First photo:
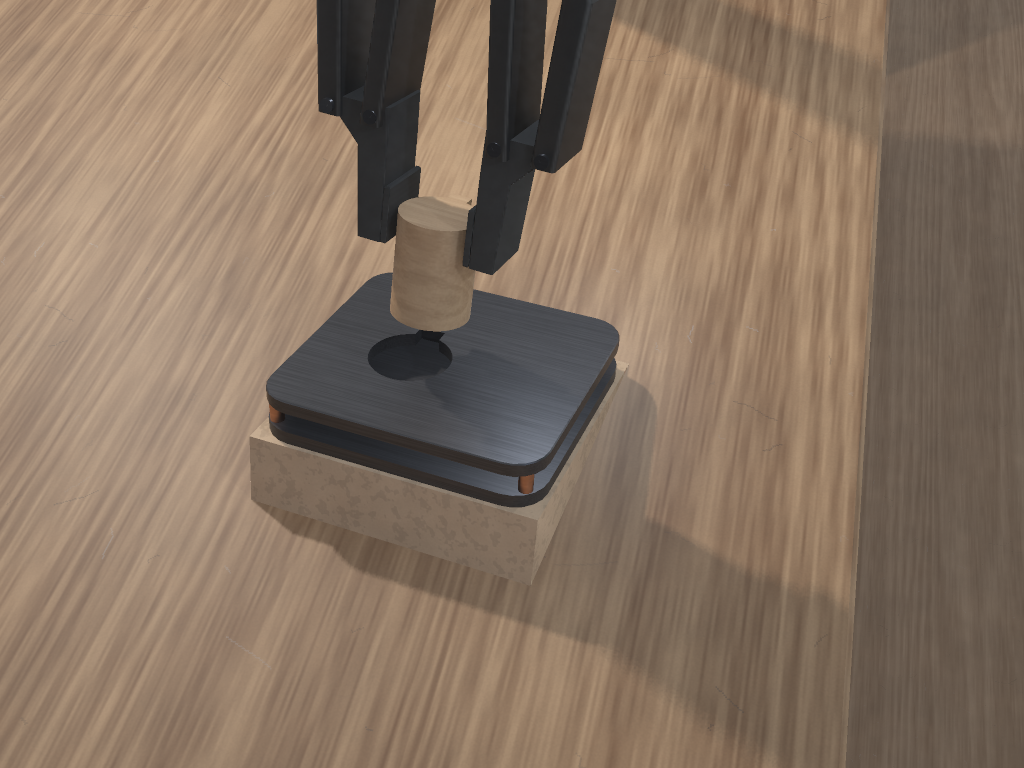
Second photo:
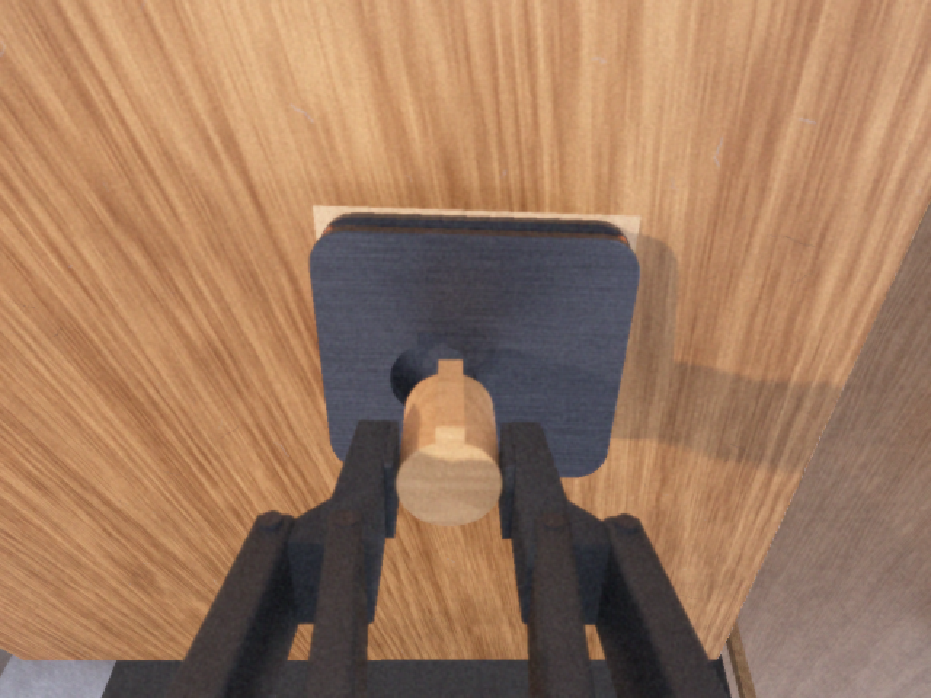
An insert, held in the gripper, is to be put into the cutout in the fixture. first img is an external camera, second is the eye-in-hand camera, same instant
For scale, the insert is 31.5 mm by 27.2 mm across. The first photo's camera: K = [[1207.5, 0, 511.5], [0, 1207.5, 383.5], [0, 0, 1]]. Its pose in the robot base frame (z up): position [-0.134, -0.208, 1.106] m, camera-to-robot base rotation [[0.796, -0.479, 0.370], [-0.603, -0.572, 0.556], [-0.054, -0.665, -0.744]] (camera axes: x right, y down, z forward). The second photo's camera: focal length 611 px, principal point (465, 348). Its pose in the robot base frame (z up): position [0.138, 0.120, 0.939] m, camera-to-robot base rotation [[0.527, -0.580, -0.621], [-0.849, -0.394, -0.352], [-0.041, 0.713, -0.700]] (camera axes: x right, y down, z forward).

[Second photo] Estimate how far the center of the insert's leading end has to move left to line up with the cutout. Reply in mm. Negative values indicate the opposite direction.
+6.4

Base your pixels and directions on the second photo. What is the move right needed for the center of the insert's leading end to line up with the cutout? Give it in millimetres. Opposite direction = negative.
-6.4

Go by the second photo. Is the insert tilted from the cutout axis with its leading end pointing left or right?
Left

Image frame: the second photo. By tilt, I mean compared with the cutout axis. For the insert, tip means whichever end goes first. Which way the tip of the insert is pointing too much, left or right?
It points too much to the left.

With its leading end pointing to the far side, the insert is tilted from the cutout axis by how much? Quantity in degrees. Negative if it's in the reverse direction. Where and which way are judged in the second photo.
+6

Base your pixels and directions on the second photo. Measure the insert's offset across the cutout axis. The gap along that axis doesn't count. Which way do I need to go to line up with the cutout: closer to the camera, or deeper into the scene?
Deeper into the scene.
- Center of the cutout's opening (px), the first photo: (410, 356)
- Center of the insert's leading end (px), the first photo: (430, 311)
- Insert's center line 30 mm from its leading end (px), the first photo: (438, 230)
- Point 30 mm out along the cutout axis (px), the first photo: (409, 281)
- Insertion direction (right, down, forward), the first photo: [-0.04, 0.82, 0.57]
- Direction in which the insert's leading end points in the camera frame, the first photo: [-0.12, 0.85, 0.51]
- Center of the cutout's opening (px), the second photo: (433, 381)
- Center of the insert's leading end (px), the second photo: (449, 411)
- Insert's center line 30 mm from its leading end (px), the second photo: (449, 471)
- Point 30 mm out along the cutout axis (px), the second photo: (424, 438)
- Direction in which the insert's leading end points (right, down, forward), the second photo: [-0.02, -0.44, 0.90]
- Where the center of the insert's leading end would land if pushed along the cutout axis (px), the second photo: (452, 377)
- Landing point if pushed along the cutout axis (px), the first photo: (430, 358)

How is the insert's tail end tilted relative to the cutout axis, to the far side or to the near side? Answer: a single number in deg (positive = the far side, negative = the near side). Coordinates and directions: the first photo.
+3
